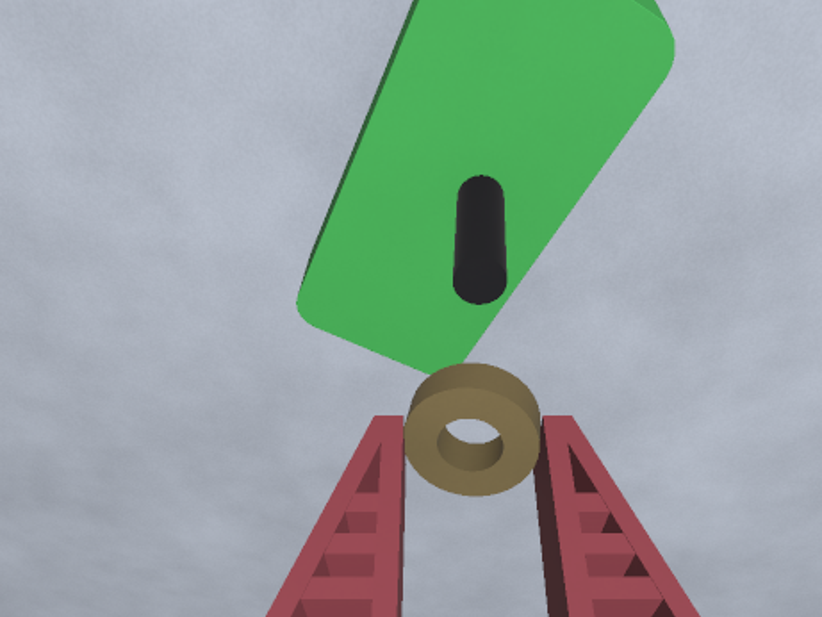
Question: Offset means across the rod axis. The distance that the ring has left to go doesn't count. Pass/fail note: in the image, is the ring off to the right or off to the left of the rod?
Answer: Off to the left

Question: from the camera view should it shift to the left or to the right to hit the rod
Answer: to the right

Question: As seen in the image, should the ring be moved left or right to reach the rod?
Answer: Right

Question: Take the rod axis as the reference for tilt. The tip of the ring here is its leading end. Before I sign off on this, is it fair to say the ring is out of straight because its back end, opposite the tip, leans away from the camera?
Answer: No

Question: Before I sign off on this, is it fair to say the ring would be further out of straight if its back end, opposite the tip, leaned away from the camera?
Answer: No

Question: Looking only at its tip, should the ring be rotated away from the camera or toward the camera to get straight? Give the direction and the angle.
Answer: Toward the camera, 9°

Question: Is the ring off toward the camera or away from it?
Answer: away

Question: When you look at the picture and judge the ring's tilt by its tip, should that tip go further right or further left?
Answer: The tip should go further left.

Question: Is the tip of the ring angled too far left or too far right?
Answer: Too far right

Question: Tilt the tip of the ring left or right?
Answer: Left
